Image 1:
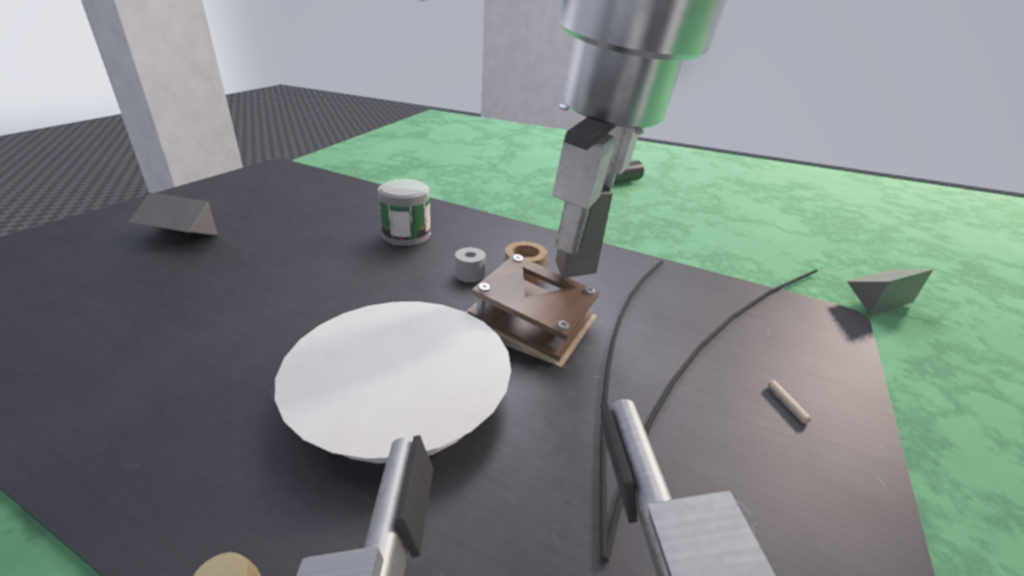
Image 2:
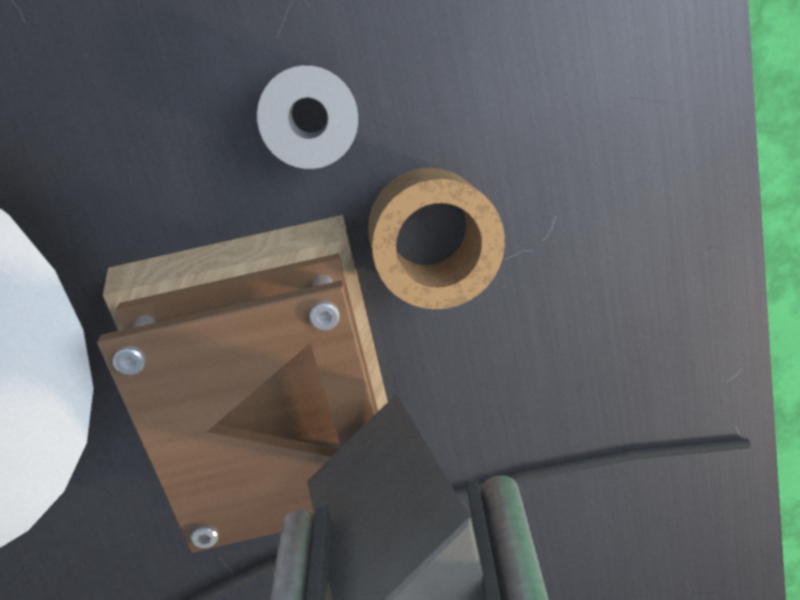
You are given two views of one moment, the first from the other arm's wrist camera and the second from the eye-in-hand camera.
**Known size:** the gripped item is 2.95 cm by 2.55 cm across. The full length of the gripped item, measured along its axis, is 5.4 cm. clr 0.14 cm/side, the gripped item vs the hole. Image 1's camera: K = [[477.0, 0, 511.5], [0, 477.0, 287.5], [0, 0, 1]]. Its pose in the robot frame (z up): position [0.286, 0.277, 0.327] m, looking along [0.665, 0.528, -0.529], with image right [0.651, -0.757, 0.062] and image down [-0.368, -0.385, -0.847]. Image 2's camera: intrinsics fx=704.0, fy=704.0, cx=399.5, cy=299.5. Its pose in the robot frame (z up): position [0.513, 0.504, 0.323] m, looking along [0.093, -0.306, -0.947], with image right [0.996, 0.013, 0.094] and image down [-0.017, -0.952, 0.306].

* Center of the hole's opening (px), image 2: (287, 413)
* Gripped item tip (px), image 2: (375, 457)
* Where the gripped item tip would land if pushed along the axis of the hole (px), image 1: (568, 279)
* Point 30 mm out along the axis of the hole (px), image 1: (549, 243)
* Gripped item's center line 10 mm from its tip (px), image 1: (573, 257)
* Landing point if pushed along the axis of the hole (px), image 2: (373, 440)

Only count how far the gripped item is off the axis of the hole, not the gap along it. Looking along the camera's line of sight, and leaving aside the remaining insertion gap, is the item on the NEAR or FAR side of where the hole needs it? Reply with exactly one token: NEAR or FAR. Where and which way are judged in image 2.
FAR
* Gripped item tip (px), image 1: (571, 271)

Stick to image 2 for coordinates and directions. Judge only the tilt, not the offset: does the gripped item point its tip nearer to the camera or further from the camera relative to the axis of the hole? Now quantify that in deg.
Further, 9.7°
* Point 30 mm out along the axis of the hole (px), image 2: (284, 498)
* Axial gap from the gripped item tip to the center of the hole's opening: 7 mm

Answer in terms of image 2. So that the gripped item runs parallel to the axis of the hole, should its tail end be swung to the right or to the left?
Left
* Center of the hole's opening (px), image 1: (538, 283)
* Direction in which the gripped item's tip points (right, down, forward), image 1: [-0.12, 0.91, 0.41]
